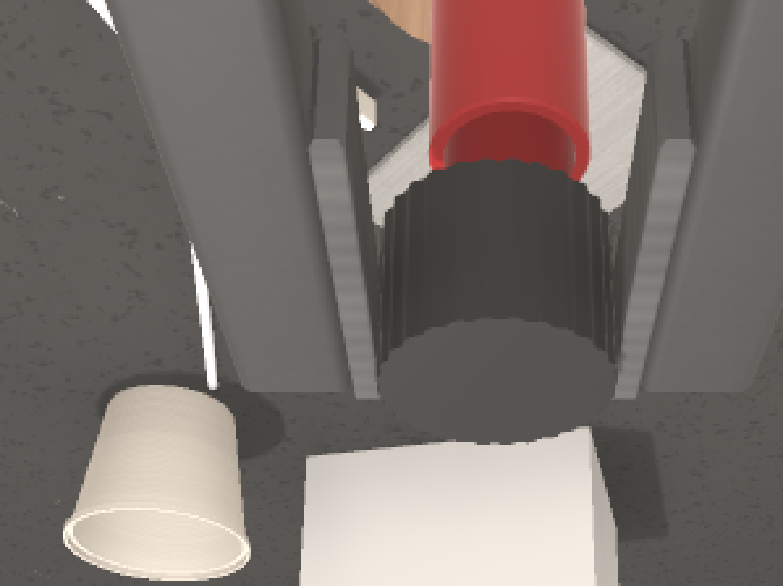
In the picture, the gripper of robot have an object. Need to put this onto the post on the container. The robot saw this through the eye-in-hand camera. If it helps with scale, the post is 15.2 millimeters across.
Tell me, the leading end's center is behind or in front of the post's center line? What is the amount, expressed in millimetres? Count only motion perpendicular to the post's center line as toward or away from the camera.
In front, 2.5 mm
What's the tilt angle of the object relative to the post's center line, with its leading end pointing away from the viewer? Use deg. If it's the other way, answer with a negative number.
0
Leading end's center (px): (496, 238)
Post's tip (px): (509, 160)
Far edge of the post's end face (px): (509, 213)
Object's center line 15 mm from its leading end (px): (496, 385)
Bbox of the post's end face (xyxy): [428, 99, 590, 213]
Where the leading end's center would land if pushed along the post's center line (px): (495, 141)
